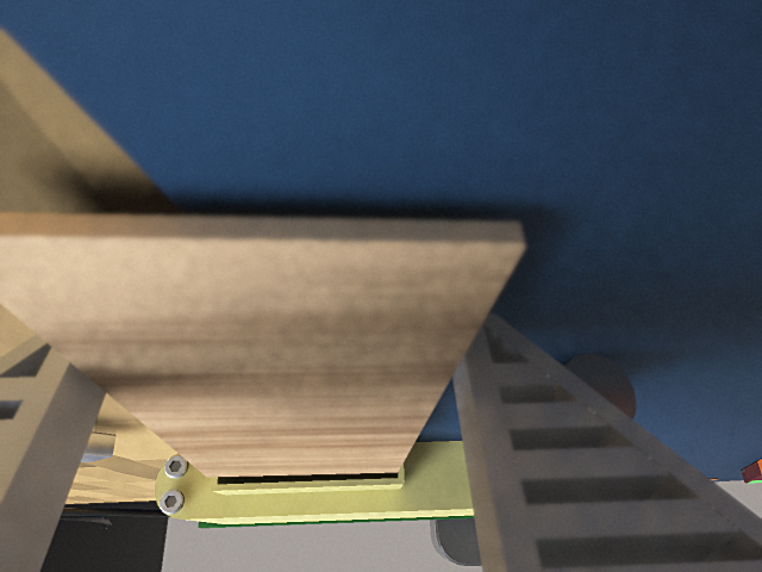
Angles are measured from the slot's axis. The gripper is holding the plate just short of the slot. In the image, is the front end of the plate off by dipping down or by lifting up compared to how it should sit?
down
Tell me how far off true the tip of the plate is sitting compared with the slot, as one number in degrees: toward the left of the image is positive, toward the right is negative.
4°
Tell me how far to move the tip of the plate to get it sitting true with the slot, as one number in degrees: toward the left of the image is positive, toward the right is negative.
-4°
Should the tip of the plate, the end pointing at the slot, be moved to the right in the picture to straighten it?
Yes
